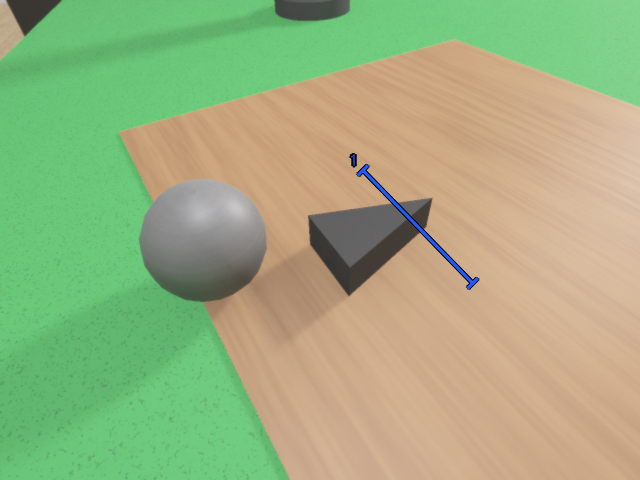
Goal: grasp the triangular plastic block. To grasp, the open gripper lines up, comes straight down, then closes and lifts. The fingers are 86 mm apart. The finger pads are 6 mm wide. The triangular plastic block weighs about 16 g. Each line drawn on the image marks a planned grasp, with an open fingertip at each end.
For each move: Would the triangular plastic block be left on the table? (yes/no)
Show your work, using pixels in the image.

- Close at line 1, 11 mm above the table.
Open fingertips: (362, 170) and (472, 283)
Way in: clear.
The fingers overlap it by 7 mm from their tips.
Width at the pads: 9 mm
Once gripped, the pads press on it about 20° from head-on.
Weight: about 16 g
Center of mass: (363, 239), 24 mm horizontally from the middle of where it's gripped
The pads can hold that.
Answer: no
